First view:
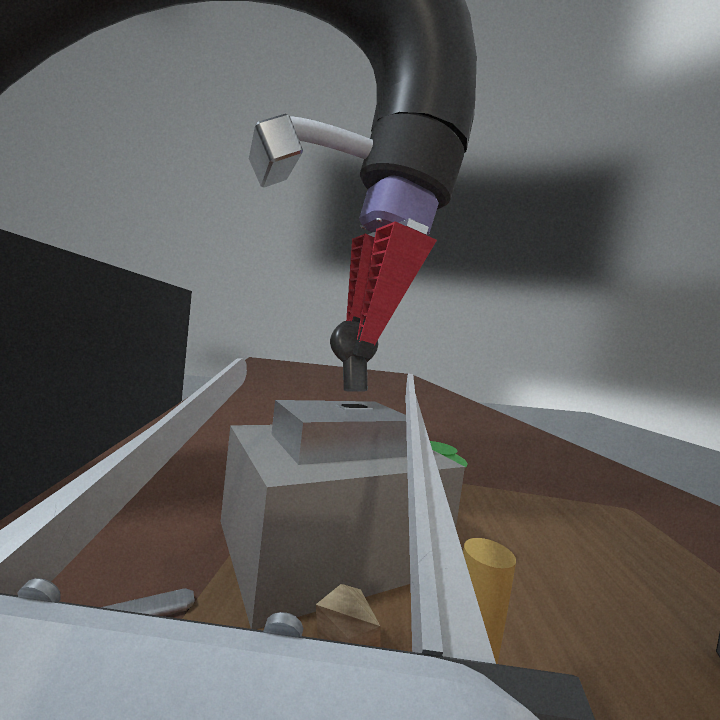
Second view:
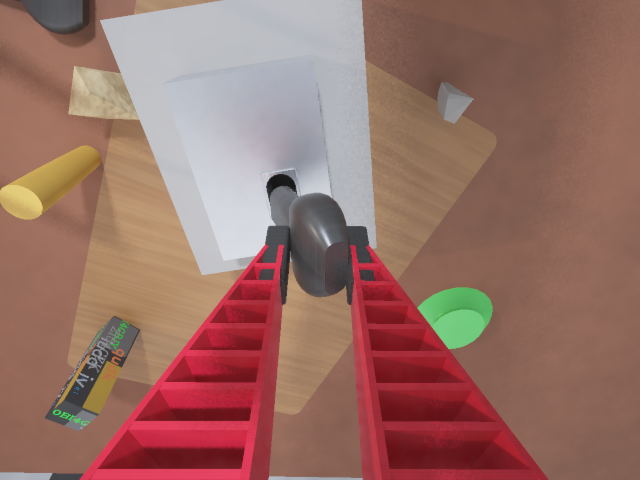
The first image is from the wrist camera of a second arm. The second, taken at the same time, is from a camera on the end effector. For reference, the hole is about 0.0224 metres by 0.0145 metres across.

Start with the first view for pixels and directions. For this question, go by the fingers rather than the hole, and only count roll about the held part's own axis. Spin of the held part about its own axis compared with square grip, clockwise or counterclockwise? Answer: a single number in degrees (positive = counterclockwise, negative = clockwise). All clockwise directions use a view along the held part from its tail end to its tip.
0

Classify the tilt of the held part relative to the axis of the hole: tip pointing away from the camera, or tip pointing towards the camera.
towards

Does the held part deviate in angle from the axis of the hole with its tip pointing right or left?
right

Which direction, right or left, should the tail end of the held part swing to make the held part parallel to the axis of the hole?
right

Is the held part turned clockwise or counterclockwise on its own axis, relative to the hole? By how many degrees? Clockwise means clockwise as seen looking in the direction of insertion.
8° clockwise

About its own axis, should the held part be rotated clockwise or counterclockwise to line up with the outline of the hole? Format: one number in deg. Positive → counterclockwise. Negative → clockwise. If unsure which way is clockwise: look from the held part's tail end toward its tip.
8

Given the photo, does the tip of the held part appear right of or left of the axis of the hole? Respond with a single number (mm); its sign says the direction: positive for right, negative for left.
-0.6

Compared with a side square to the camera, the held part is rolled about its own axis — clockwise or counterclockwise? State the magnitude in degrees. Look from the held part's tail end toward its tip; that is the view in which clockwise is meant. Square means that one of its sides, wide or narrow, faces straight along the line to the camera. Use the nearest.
21° counterclockwise
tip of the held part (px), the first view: (355, 390)
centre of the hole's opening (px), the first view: (354, 405)
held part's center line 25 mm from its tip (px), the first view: (354, 359)
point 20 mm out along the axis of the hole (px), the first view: (357, 381)
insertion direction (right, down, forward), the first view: [-0.12, 0.99, 0.06]
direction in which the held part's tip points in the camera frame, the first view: [0.03, 0.97, -0.25]
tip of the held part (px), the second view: (282, 205)
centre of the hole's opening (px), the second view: (282, 195)
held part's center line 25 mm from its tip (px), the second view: (302, 228)
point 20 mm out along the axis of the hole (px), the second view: (282, 214)
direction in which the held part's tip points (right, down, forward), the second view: [-0.41, -0.46, 0.79]
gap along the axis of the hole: 12.5 mm
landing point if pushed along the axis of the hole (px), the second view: (282, 194)
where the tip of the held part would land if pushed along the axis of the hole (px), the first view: (353, 405)

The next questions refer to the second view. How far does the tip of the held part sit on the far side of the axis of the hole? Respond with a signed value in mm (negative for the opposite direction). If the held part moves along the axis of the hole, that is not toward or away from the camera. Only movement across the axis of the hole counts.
-0.6

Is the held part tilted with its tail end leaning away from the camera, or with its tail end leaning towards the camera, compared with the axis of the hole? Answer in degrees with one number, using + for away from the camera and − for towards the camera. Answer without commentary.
-3

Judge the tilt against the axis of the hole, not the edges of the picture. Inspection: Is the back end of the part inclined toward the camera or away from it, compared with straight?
The back end is inclined 3° toward the camera.
